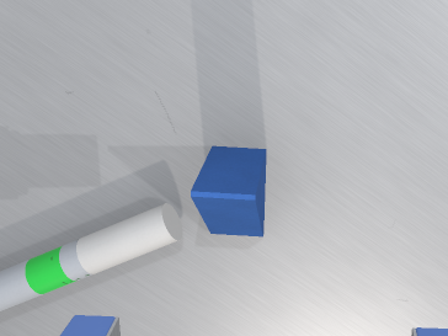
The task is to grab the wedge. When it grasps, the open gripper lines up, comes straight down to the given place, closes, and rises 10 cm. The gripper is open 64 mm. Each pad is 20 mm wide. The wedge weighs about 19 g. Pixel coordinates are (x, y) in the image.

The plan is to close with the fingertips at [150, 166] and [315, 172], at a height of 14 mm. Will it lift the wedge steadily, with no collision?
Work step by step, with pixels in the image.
Way in: clear.
The fingers overlap it by 30 mm from their tips.
Width at the pads: 21 mm
Once gripped, the pads press on it head-on.
Weight: about 19 g
Center of mass: [233, 194], 10 mm horizontally from the middle of where it's gripped
The pads can hold that.
Answer: Yes.
